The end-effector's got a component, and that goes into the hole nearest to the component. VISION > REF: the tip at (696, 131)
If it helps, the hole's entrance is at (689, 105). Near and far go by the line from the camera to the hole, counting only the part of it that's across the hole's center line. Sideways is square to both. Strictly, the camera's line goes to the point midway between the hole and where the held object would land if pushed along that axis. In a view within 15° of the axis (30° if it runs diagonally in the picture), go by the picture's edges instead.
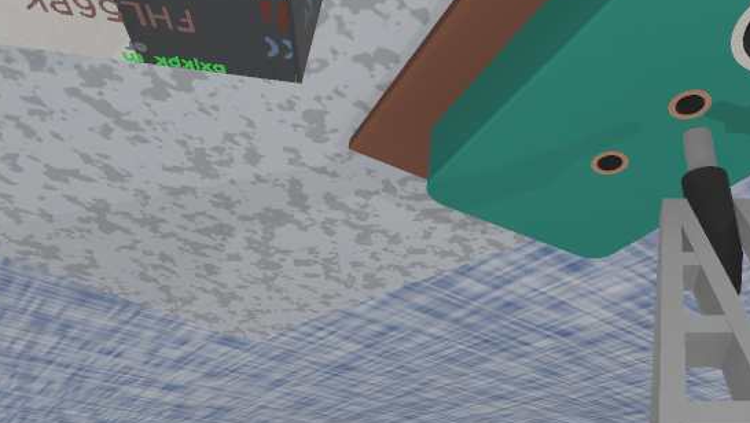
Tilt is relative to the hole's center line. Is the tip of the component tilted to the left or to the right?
The tip is tilted to the right.

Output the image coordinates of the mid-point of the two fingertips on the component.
(706, 207)

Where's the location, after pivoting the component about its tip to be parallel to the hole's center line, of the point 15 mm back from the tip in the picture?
(709, 192)

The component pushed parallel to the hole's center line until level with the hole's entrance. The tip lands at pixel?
(690, 105)

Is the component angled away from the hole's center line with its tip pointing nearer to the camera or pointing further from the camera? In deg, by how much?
nearer, 5°

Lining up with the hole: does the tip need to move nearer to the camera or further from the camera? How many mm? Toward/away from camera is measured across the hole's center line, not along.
0.0 mm

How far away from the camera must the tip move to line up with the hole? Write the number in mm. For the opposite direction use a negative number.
0.0
